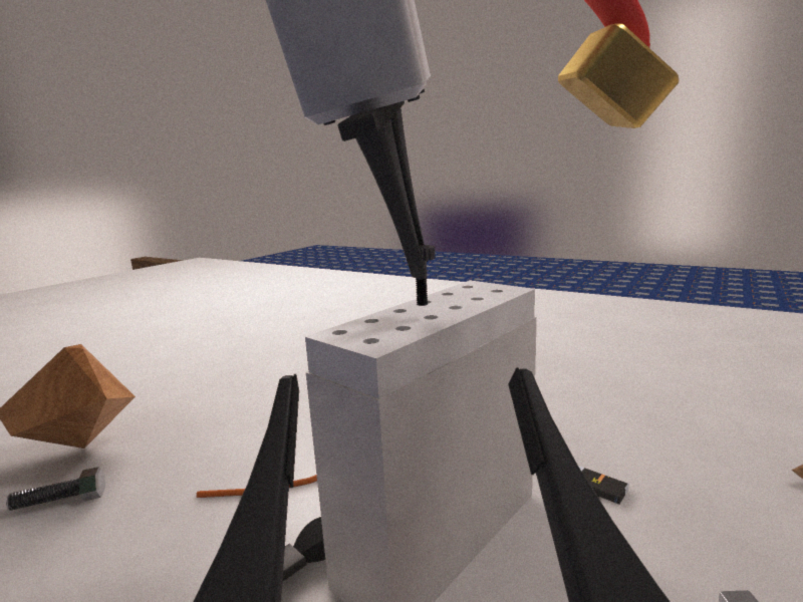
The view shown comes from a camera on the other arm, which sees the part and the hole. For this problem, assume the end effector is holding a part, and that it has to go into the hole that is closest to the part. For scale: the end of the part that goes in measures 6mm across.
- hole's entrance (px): (430, 317)
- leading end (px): (422, 304)
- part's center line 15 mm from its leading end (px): (421, 274)
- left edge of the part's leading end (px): (416, 304)
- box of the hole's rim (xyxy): [423, 315, 438, 319]
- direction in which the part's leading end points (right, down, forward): [0.05, 0.97, 0.26]
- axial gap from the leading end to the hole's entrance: 7 mm
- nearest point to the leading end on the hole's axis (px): (430, 303)
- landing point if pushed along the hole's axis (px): (422, 318)
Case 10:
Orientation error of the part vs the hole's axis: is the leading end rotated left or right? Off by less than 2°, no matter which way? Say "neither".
neither
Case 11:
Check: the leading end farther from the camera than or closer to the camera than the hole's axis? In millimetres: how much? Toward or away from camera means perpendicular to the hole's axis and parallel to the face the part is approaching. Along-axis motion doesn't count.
2 mm closer
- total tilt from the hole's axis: 0°
